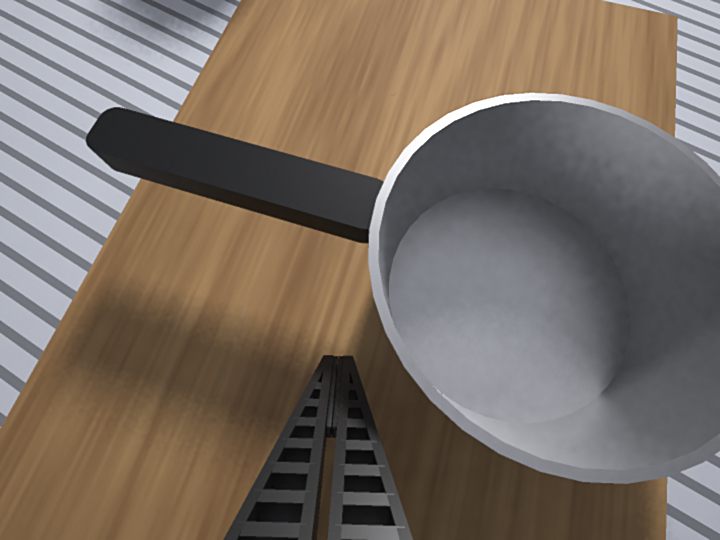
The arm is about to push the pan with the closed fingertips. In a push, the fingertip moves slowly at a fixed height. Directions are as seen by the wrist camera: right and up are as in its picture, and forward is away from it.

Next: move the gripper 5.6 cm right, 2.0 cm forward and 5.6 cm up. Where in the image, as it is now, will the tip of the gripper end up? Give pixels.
(454, 236)

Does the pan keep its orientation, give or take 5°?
No

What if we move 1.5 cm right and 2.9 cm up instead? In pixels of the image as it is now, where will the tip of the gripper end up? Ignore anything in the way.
(373, 293)

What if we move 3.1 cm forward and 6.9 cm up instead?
(341, 214)

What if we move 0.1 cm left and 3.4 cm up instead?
(335, 283)
